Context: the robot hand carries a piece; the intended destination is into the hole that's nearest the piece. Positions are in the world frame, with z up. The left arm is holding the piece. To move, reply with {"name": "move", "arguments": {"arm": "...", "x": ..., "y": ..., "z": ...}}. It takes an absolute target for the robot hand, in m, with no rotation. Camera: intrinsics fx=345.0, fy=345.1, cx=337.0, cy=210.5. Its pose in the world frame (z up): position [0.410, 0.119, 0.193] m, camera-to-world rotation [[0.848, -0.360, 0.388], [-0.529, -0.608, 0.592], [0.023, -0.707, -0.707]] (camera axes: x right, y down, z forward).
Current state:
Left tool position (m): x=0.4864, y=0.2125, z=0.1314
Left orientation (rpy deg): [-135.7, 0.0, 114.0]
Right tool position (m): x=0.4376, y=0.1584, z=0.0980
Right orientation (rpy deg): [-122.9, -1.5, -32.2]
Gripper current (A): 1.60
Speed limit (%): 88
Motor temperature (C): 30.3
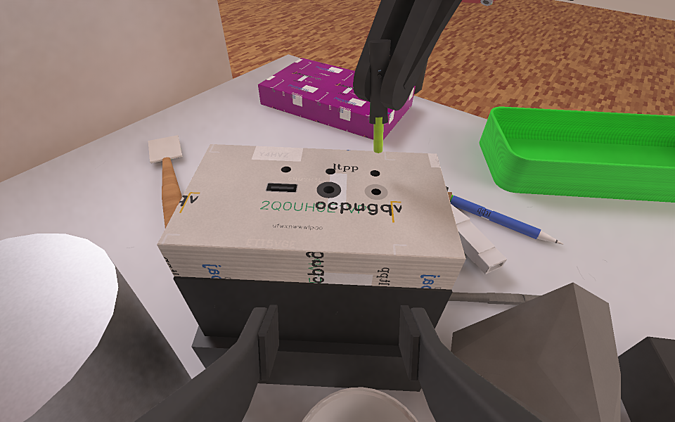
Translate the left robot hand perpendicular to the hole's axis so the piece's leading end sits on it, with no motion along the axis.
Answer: {"name": "move", "arguments": {"arm": "left", "x": 0.4862, "y": 0.2124, "z": 0.1314}}
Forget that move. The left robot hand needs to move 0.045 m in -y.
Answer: {"name": "move", "arguments": {"arm": "left", "x": 0.4864, "y": 0.1675, "z": 0.1314}}
